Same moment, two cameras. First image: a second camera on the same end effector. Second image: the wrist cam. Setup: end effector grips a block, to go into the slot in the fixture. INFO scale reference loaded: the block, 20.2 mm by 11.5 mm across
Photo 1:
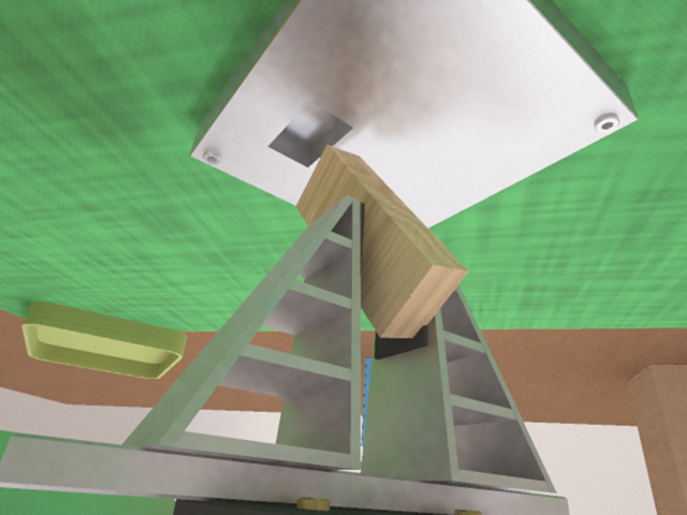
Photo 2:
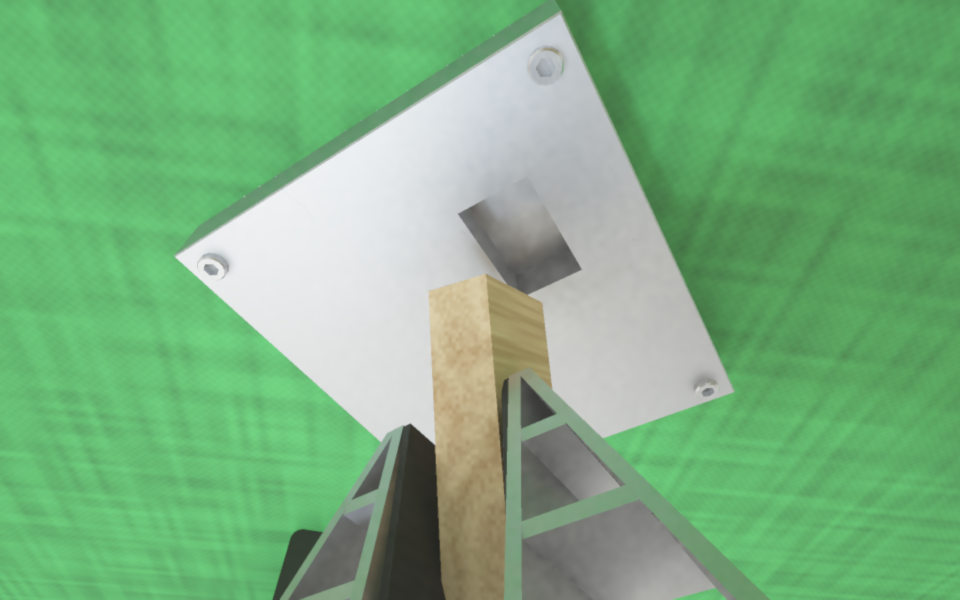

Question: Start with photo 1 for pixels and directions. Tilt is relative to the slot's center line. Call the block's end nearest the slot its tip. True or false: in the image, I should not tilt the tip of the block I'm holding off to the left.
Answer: True
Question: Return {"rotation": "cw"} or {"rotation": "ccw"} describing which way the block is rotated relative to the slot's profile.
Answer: {"rotation": "ccw"}
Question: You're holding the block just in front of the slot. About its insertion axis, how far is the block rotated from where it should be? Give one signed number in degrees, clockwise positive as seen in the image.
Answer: -3°
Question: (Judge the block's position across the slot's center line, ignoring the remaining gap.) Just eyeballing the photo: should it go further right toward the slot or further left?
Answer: It should go further left.
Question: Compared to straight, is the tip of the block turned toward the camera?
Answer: No
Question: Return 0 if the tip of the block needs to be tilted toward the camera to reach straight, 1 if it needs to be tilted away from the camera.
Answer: 0
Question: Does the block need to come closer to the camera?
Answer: Yes.
